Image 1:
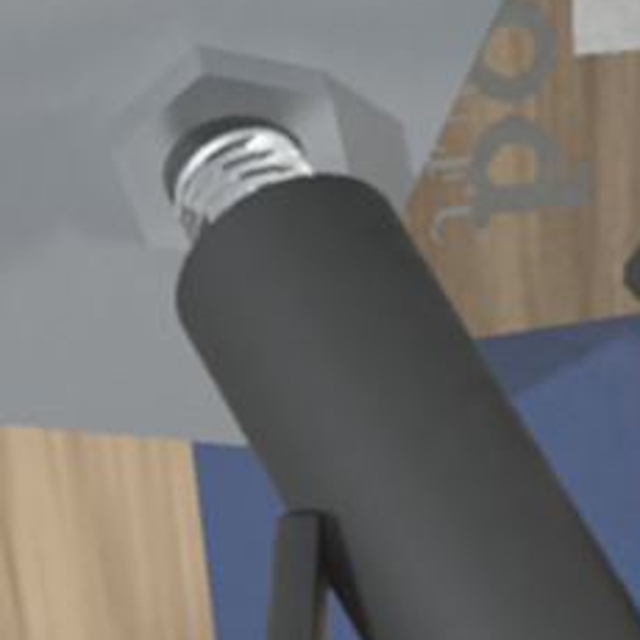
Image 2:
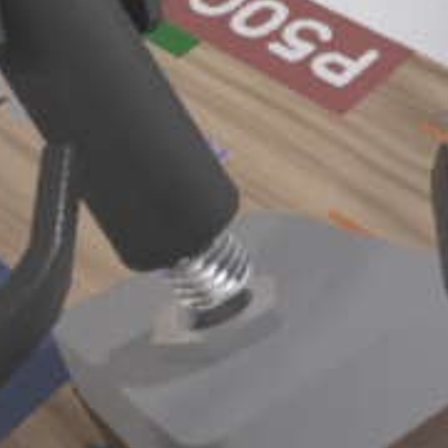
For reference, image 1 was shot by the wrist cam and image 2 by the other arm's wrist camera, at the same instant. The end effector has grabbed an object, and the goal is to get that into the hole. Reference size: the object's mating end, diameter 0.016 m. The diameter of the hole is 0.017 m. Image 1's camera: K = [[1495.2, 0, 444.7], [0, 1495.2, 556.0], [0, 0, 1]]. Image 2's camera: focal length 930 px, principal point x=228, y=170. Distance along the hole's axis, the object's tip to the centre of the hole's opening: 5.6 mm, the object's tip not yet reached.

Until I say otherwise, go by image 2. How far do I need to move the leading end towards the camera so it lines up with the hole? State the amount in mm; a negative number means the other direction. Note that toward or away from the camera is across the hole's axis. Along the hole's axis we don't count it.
-2
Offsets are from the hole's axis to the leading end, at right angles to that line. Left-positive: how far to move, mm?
2 mm
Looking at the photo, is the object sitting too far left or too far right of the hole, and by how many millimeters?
Too far right, 2 mm
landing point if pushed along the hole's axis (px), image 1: x=231, y=151
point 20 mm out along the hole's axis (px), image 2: x=179, y=220
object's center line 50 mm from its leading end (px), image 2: x=85, y=76
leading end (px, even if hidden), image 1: x=238, y=184
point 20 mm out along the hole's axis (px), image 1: x=261, y=297
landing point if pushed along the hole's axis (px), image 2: x=226, y=308
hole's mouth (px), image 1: x=236, y=174
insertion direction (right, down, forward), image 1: [-0.21, -0.81, 0.54]
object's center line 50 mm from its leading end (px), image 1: x=429, y=508
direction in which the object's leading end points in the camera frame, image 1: [-0.44, -0.75, 0.50]
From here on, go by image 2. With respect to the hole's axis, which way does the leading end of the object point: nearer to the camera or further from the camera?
further
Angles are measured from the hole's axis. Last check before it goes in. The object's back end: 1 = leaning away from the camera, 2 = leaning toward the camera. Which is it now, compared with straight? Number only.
2
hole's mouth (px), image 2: x=213, y=308
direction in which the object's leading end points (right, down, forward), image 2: [0.46, 0.78, 0.42]
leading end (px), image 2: x=217, y=284
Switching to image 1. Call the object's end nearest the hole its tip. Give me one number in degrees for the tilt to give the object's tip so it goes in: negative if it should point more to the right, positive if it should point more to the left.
-14°
